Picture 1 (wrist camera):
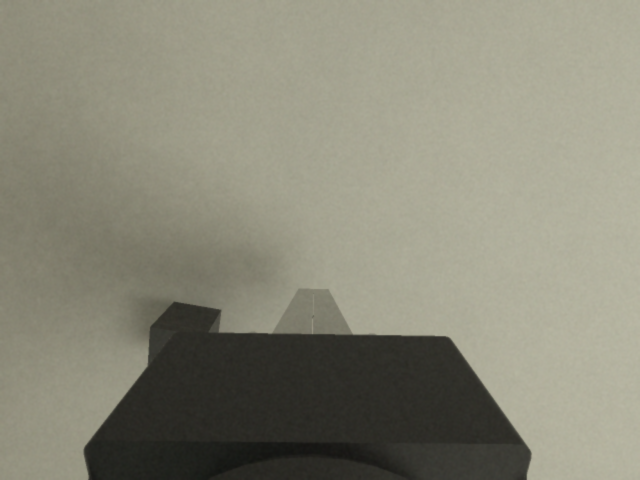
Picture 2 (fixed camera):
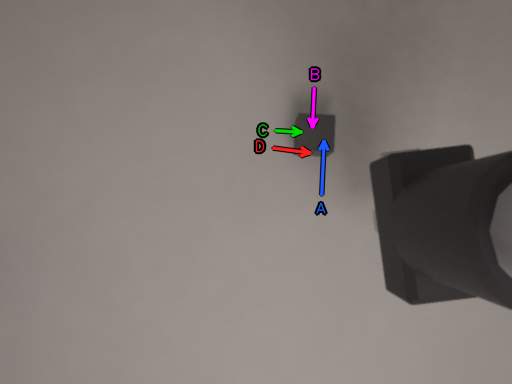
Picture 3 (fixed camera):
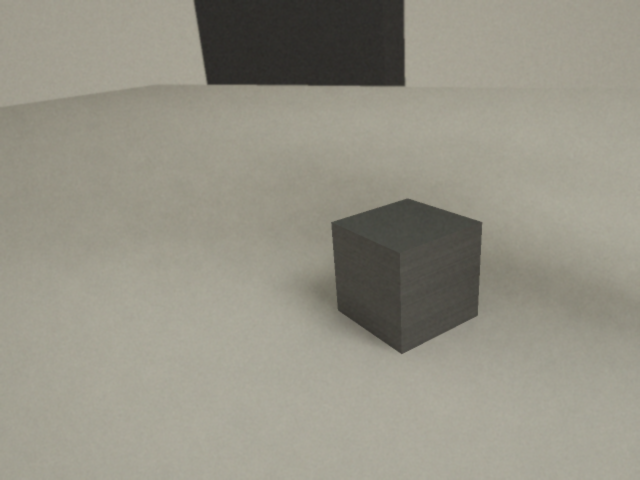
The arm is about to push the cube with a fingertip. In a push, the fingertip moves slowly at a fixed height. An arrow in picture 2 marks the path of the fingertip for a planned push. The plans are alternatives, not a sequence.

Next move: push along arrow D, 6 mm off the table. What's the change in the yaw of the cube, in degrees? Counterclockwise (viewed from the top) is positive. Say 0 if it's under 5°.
23

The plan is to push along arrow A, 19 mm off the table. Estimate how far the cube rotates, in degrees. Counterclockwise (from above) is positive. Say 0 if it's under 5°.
25

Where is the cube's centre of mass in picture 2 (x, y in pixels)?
(313, 135)
